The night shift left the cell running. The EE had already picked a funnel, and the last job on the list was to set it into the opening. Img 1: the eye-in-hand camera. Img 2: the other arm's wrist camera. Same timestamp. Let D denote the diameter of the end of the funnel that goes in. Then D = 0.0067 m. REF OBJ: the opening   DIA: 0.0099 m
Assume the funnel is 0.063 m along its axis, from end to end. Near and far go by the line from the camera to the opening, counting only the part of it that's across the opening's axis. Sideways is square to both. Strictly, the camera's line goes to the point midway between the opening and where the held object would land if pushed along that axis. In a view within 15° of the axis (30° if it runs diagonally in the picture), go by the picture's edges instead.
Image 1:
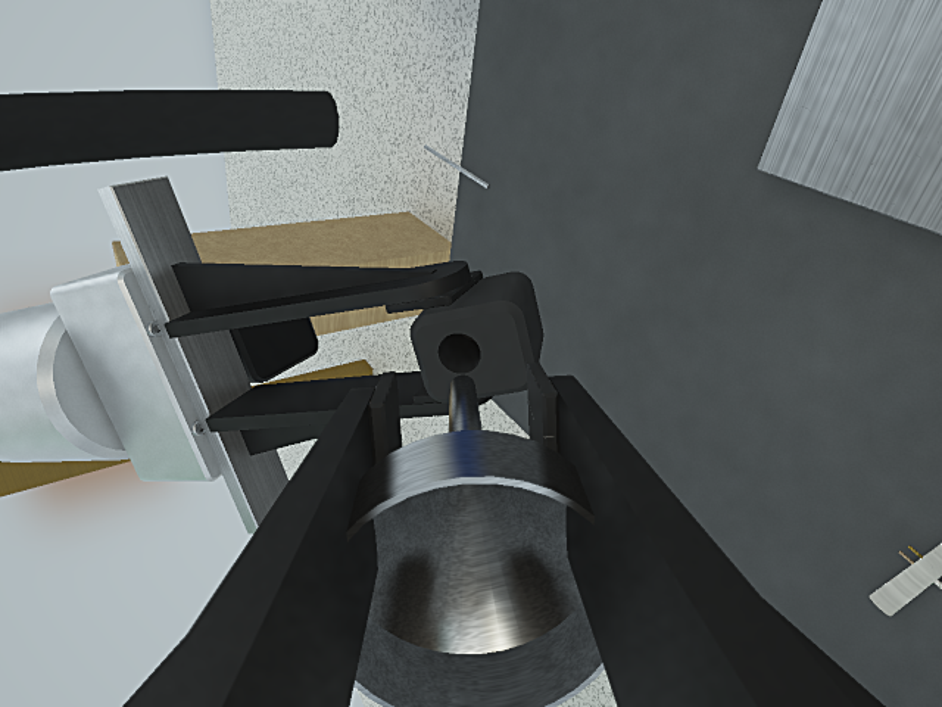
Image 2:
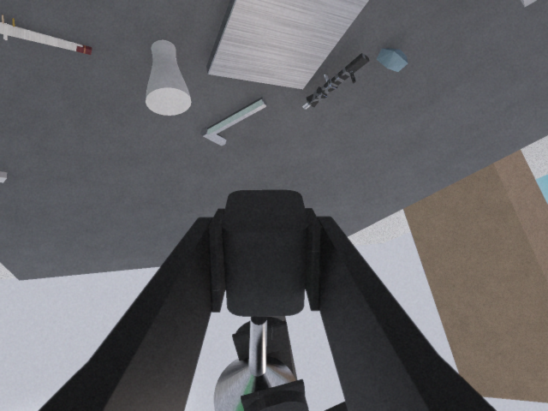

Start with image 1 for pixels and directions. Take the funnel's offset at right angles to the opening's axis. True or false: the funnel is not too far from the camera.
False

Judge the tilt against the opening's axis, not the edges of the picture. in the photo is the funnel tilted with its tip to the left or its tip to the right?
left

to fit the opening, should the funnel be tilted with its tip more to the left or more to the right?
right

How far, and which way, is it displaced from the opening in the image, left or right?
3.8 mm right

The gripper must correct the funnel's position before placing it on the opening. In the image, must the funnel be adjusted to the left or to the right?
To the left

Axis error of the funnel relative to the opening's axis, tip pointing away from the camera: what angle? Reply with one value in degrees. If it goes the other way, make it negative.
6

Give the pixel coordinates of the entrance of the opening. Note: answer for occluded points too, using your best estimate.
(459, 353)

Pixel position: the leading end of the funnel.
(462, 386)

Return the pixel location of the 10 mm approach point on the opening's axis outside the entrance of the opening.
(450, 370)

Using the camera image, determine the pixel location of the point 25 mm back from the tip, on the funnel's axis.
(466, 445)

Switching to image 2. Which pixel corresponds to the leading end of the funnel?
(258, 318)

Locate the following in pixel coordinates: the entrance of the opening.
(269, 295)

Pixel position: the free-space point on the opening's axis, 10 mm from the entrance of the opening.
(269, 319)

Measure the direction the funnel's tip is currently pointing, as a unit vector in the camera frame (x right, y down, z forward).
[0.04, -0.81, -0.59]

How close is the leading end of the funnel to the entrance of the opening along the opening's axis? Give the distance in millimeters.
11.0 mm

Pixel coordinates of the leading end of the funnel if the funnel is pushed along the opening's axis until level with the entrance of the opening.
(258, 290)

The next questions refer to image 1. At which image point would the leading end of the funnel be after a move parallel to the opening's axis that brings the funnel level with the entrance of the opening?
(471, 366)
